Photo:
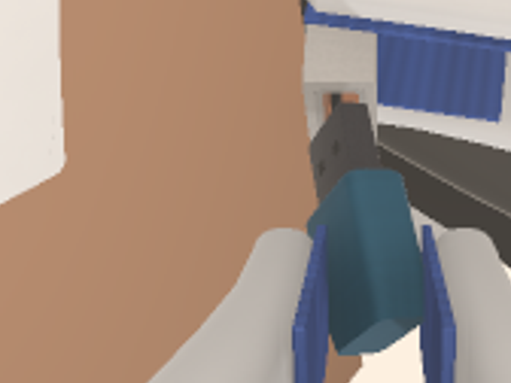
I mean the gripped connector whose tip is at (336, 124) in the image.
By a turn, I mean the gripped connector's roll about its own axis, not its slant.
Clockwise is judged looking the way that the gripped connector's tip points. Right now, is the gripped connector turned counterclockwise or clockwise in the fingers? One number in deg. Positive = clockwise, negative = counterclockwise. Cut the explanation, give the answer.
26
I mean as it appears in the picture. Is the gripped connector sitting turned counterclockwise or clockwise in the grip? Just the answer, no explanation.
clockwise
